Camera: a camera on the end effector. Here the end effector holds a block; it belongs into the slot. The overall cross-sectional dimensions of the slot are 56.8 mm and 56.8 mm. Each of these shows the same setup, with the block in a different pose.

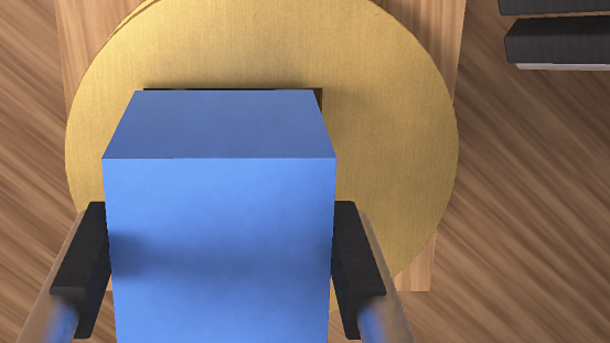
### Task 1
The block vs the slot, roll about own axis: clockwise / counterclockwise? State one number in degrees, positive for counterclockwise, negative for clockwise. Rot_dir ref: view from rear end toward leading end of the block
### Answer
0
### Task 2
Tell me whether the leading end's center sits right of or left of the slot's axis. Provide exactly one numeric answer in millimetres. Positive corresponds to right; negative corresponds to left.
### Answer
-2.8
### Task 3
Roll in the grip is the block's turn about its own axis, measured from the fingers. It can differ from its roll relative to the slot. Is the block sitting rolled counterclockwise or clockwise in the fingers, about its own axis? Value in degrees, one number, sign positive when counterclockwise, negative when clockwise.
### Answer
0
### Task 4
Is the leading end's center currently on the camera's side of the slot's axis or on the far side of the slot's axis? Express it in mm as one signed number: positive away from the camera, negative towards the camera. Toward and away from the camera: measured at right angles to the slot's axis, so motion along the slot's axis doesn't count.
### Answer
-2.5

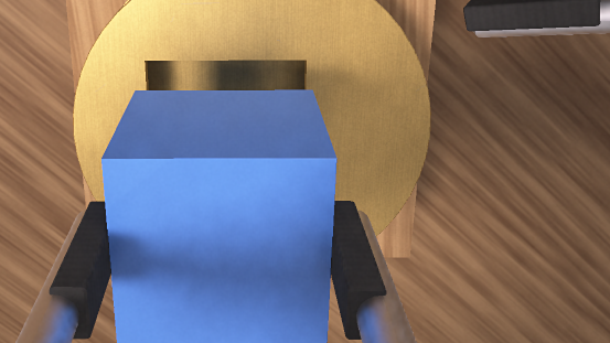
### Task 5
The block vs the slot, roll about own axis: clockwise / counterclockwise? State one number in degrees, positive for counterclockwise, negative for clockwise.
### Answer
0
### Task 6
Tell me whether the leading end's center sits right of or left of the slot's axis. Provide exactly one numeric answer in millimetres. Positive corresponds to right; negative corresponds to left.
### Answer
0.0
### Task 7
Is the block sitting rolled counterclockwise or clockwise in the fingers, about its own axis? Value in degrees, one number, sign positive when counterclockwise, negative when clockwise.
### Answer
0
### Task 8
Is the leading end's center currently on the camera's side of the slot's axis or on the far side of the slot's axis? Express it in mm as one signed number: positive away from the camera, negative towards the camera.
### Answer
0.0
